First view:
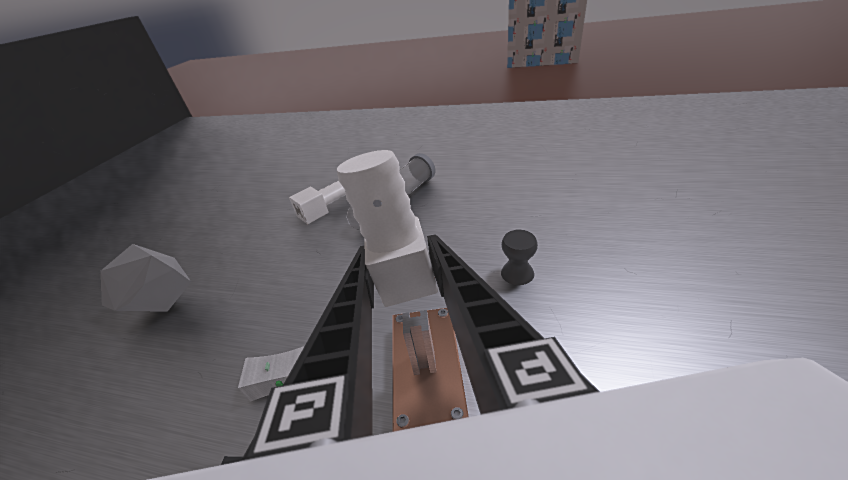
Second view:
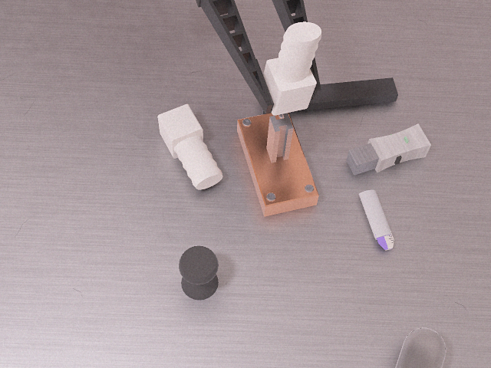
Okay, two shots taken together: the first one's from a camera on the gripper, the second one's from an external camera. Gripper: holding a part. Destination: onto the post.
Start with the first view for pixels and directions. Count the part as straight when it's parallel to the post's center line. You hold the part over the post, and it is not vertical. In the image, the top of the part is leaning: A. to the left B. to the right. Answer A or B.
A
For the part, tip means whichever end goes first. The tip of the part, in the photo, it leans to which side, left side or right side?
right
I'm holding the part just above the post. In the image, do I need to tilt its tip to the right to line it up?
No
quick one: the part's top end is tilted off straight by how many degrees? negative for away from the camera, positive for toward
-3°
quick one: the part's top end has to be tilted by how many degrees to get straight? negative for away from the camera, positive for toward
+3°
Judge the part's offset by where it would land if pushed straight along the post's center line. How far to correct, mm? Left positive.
0.8 mm
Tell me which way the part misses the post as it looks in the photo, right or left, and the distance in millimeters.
Right, 0.8 millimeters
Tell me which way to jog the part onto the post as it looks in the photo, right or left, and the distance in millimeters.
Left, 0.8 millimeters
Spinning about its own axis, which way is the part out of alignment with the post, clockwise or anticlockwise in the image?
It's out anticlockwise.
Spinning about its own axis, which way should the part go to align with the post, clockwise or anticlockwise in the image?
It should go clockwise.
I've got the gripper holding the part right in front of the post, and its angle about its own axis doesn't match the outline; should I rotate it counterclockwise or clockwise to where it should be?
Rotate it 5° clockwise.
